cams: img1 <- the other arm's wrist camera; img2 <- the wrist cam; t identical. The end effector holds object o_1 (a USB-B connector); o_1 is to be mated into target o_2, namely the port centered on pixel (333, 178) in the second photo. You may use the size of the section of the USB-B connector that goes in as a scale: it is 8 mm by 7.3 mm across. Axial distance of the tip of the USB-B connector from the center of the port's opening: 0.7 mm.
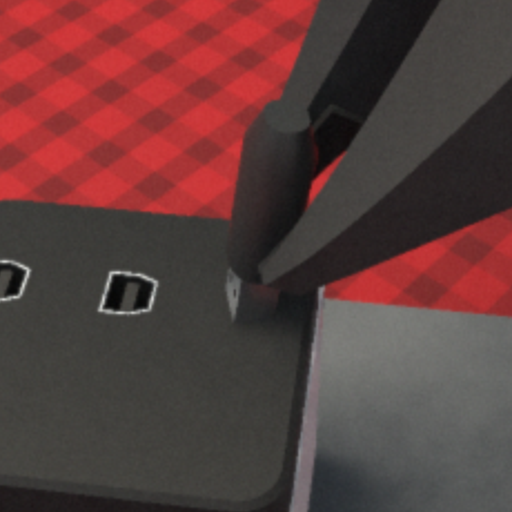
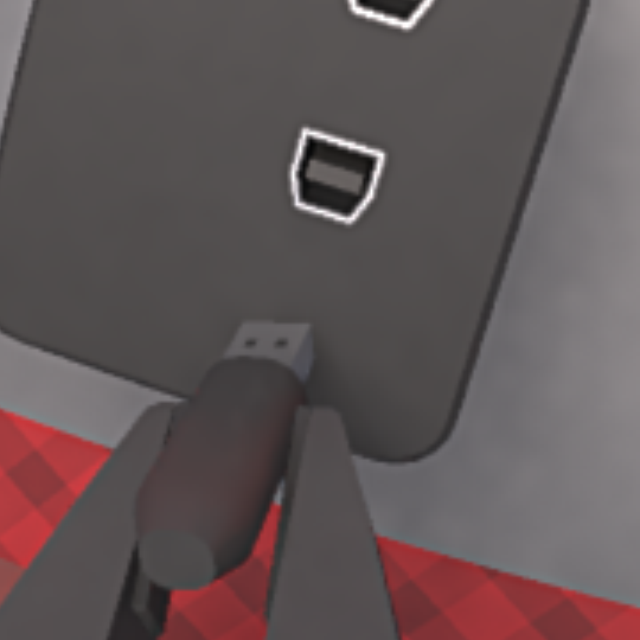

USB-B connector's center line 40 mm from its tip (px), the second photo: (186, 540)
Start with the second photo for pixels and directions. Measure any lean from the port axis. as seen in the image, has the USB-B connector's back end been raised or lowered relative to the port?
it's been lowered.
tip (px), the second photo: (280, 350)
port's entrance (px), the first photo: (129, 293)
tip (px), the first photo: (250, 305)
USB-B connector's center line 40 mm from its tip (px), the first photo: (283, 132)
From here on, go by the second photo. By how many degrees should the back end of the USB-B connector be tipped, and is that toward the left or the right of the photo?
3°, toward the right.
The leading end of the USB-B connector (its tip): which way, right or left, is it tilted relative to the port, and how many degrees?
Right, 3°
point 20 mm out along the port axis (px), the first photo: (117, 212)
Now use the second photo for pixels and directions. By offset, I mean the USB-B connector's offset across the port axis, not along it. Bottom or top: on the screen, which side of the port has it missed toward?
bottom
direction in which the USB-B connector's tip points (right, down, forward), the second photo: [0.03, -0.28, 0.96]
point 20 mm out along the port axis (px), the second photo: (302, 218)
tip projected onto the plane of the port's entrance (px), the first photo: (250, 307)
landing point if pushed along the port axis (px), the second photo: (281, 348)
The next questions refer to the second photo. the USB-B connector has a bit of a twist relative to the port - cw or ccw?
ccw
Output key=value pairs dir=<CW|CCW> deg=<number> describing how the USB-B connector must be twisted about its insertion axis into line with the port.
dir=CW deg=19
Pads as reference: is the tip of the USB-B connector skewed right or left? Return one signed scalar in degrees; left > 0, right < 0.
0
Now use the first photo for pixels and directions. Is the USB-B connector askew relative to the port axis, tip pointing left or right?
left
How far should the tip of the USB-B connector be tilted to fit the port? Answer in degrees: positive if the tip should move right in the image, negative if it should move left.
+8°
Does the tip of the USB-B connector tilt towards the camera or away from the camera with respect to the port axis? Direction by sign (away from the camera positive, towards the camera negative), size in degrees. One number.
2
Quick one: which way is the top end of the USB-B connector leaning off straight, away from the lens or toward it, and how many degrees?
Toward the lens, 2°
